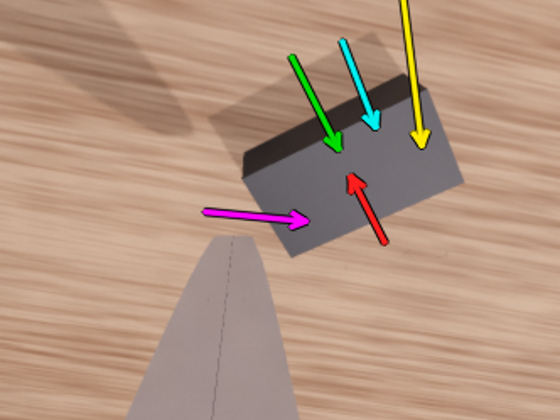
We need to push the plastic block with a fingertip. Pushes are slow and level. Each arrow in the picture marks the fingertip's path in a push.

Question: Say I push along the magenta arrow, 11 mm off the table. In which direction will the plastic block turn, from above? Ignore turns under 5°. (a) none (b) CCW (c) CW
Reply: b

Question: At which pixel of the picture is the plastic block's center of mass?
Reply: (346, 166)

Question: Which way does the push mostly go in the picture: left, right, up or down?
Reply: right
